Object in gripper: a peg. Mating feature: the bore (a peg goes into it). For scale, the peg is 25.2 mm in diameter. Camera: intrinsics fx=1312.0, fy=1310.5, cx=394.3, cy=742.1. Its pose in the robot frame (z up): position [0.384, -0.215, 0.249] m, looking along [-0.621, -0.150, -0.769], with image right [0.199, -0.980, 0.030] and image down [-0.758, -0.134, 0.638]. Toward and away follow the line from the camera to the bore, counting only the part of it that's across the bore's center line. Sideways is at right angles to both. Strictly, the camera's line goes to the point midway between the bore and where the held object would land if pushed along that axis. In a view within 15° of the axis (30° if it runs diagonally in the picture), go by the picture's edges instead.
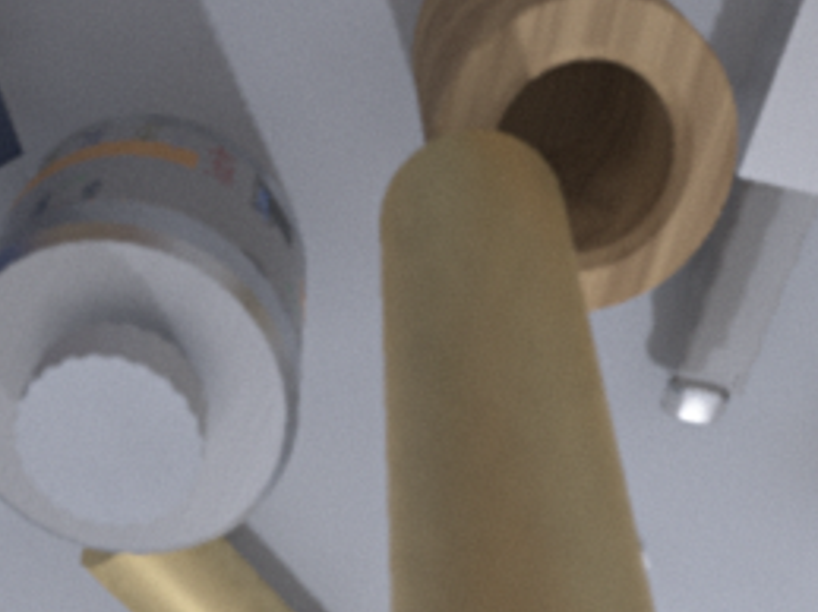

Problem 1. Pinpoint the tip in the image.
[471, 222]

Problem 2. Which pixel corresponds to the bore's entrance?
[584, 164]

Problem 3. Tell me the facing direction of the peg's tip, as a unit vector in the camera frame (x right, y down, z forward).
[-0.02, -0.75, 0.66]

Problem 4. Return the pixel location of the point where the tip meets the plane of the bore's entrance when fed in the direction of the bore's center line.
[469, 214]

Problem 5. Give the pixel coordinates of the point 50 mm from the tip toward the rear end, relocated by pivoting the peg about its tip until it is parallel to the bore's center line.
[506, 377]

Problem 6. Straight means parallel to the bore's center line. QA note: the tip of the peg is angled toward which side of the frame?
Right

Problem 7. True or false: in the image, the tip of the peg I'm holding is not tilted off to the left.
True

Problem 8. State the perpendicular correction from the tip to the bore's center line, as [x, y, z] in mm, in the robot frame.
[9.5, -13.7, 0.0]

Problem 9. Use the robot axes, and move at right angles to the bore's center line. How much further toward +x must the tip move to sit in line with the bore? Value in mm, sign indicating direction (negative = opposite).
9.5

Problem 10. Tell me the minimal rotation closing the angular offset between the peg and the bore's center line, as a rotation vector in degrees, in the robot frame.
[-1, 9, 0]

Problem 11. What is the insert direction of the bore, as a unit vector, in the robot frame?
[0.00, 0.00, -1.00]

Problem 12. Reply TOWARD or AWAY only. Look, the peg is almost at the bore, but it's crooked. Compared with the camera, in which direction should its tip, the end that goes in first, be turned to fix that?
AWAY

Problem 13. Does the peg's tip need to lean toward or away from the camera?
It needs to lean away from the camera.
